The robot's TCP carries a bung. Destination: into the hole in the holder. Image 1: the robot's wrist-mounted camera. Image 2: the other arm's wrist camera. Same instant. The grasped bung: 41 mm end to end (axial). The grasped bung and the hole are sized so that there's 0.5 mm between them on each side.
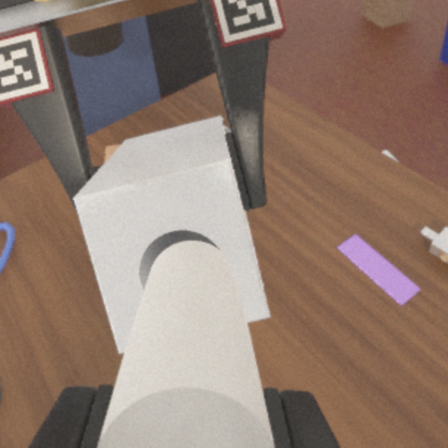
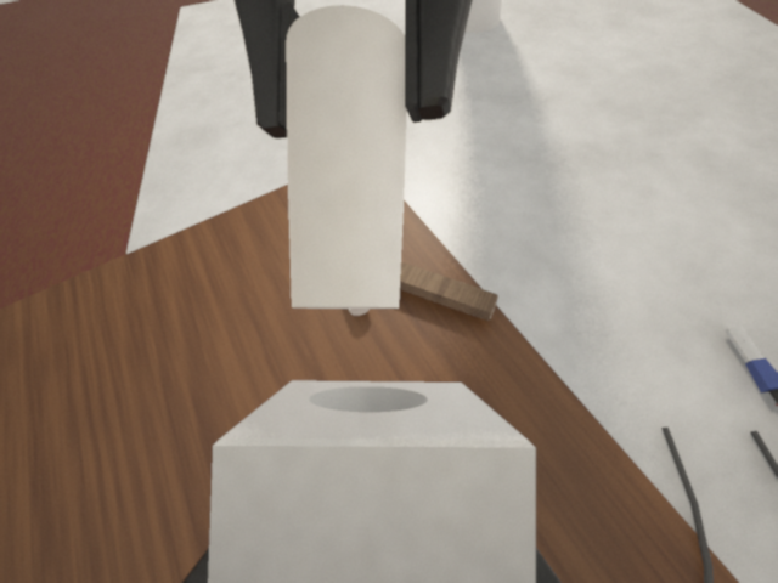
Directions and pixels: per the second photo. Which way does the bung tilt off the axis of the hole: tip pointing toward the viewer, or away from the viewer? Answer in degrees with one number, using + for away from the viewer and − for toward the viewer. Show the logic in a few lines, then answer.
If it were straight, the bung would be seen about 90° from end-on
It's seen about 91° from end-on
Its tail end leans 91 - 90 = 1° away from the viewer, so its tip points toward the viewer
Answer: -1

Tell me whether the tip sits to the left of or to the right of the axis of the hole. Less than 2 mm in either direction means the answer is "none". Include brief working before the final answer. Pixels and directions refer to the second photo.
Tip at (345, 307), hole at (368, 397)
Gap along the axis ≈ 14.4 mm
Pushed straight in, it lands at (343, 403)
Its miss has a component of 24.6 px to the left
Scale that way ≈ 6.43 px/mm
Offset = 24.6 / 6.43 = 3.8 mm
Answer: left

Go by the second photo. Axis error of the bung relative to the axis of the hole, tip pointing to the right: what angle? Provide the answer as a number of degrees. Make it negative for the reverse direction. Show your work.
Tip at (345, 307)
30 mm back along its center line: (347, 116)
If it were straight, that would be at (349, 115)
The difference has a component of 2.3 px to the left
At about 6.42 px/mm, that's 2.3 / 6.42 = 0.4 mm
Its tail end leans asin(0.4 / 30) = 1° that way, so its tip points to the right
Answer: 1

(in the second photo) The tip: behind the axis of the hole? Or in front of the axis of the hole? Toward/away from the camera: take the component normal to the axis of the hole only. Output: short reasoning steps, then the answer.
The second photo: tip at (345, 307), hole at (368, 397)
The first photo: tip at (192, 281), hole at (182, 272)
Let g be the gap along the axis, d the offset away from the second photo's camera, and s the offset to the right in the second photo
s ≈ -3.8 mm
In the second photo it looks 13.2 mm out along the axis: 0.98 g + 0.21 d + 0.01 s = 13.2
In the first photo it looks 1.6 mm out along the axis: 0.43 g + 0.83 d + 0.36 s = 1.6
Solving: g = 14.3 mm, d = -3.8 mm
Answer: in front
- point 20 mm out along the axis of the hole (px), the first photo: (177, 323)
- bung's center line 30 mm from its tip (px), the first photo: (188, 397)
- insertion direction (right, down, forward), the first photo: [0.00, -0.10, 1.00]
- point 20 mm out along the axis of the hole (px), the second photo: (370, 274)
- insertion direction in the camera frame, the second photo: [-0.02, 1.00, -0.05]
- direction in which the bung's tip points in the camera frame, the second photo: [0.00, 1.00, -0.06]
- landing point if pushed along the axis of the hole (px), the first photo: (194, 250)
